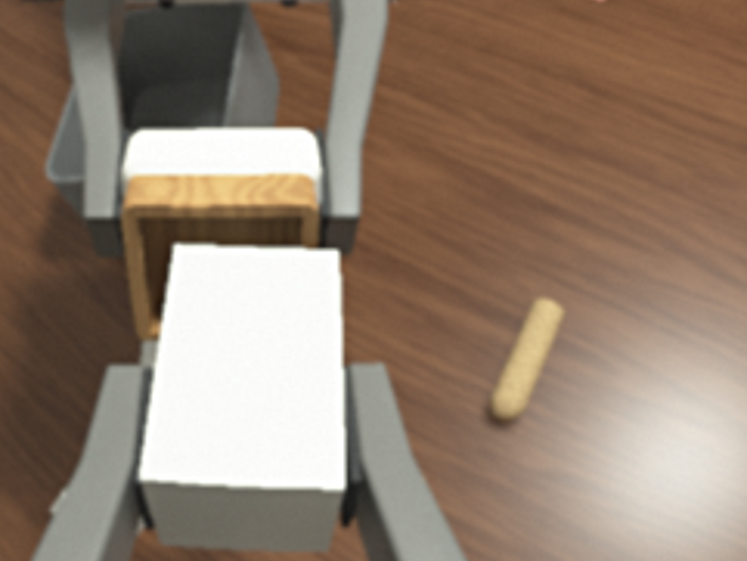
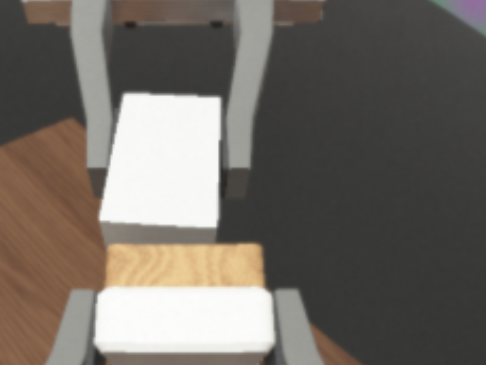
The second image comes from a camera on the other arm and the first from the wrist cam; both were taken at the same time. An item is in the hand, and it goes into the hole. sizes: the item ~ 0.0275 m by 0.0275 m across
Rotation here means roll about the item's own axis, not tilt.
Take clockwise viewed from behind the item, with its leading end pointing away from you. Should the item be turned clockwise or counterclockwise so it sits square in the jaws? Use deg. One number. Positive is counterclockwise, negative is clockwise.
-0.3
